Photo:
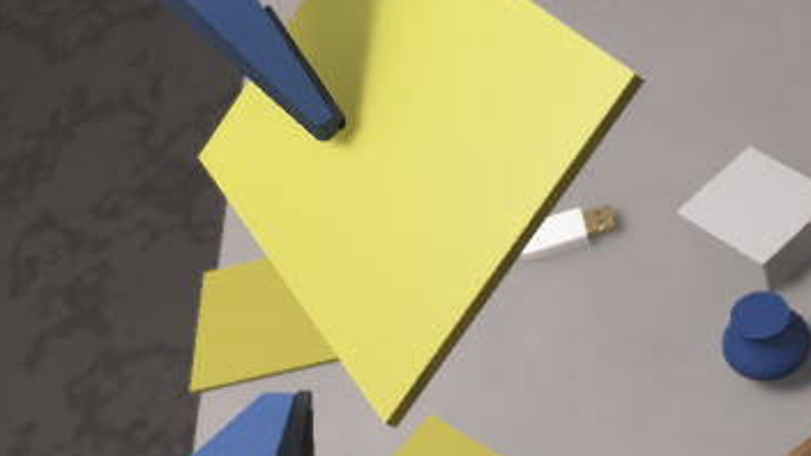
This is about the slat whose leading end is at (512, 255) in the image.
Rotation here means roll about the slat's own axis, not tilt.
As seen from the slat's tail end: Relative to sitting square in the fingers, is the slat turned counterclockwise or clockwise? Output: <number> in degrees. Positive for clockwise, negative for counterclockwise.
27
